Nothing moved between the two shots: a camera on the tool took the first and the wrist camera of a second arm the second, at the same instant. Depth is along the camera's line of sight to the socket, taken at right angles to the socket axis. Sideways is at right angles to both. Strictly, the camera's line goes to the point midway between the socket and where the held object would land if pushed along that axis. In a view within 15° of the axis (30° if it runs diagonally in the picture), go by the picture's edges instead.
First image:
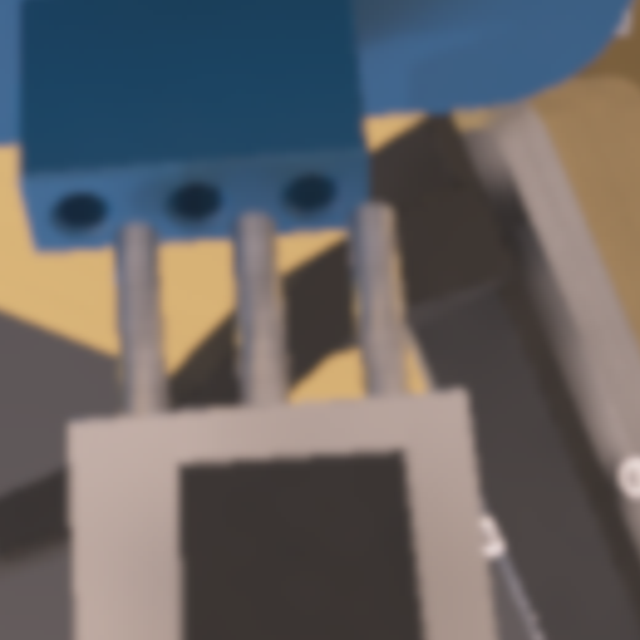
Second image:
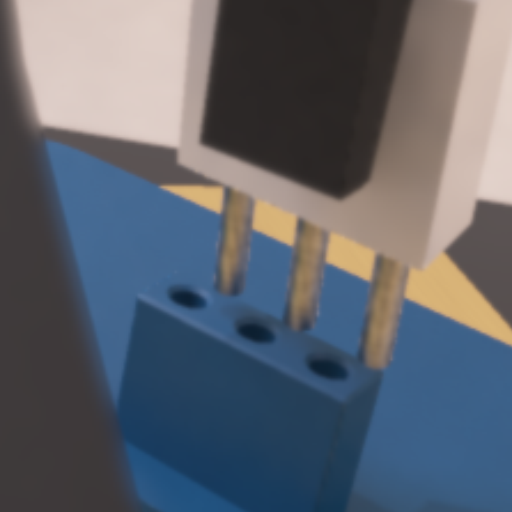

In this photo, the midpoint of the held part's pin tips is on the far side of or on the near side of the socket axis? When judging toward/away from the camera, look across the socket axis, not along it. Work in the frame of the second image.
Near side
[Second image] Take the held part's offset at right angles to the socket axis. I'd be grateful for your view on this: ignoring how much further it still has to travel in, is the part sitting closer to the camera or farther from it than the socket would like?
closer
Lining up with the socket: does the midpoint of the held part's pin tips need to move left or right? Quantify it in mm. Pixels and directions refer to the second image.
Left, 3.7 mm
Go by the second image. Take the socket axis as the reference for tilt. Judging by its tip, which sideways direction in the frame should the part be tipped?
Left
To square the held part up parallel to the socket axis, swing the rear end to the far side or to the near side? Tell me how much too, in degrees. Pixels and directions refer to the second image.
Far side, 10 degrees
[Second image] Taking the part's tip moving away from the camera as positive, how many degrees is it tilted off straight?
10°
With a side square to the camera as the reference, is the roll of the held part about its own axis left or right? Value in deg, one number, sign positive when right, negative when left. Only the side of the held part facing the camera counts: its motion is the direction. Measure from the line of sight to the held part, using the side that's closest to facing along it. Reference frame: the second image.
-25
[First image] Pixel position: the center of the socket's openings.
[197, 206]
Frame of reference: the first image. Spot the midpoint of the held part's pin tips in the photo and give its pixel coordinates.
[252, 226]
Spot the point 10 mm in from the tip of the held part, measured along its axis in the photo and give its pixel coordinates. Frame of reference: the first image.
[262, 357]
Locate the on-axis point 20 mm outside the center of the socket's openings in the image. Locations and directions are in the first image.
[209, 443]
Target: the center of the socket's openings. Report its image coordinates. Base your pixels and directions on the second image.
[257, 330]
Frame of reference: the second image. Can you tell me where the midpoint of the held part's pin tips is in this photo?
[299, 320]
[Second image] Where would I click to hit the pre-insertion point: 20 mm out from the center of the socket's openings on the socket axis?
[298, 154]
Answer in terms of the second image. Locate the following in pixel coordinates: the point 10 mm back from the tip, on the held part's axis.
[311, 241]
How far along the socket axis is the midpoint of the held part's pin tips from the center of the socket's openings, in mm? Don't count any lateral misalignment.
2.7 mm
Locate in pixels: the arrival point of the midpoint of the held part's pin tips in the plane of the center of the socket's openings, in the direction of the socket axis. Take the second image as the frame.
[293, 343]
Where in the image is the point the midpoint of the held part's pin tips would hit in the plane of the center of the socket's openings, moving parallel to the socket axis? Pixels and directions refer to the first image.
[250, 195]
